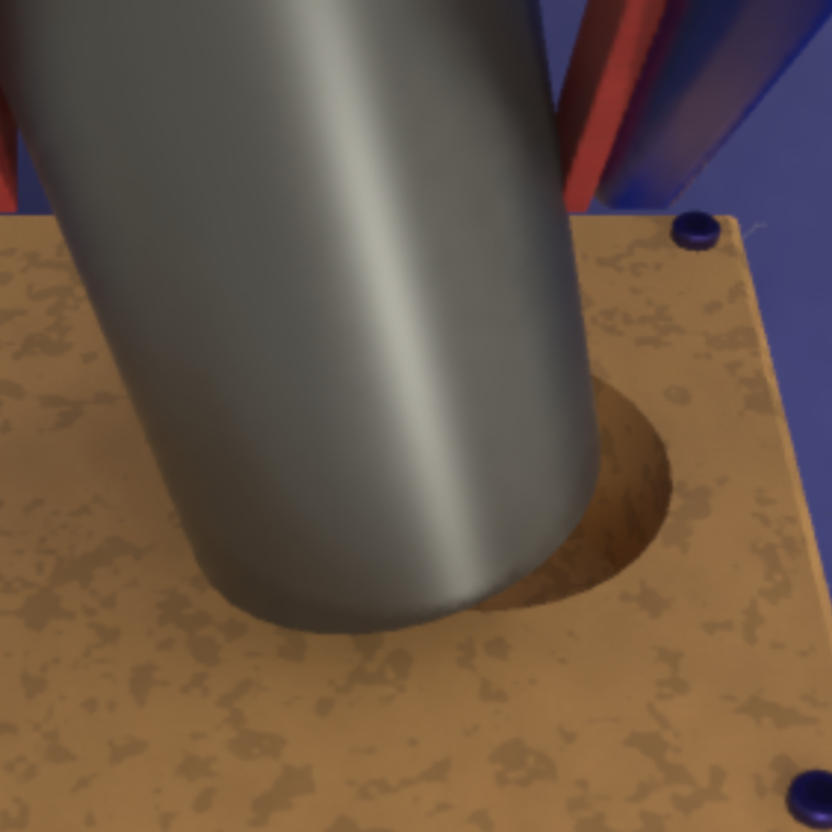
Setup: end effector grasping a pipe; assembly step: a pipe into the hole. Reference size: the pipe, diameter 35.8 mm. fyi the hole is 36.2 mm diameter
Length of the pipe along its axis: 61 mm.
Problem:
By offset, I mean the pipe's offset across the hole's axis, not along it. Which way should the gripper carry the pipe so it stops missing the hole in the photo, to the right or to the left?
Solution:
It should carry it to the right.
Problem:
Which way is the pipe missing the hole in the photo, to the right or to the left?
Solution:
It's missing it to the left.
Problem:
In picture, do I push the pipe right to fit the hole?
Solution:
Yes
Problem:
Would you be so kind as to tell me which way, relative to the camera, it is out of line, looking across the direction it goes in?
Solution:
Toward the camera
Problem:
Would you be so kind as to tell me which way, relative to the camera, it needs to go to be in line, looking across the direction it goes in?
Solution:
Away from the camera
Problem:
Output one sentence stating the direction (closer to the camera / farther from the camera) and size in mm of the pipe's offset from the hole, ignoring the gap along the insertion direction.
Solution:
The pipe is 9 mm closer to the camera.
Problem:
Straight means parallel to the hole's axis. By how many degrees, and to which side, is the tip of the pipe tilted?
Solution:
14° to the right
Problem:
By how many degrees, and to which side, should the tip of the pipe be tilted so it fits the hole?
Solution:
14° to the left
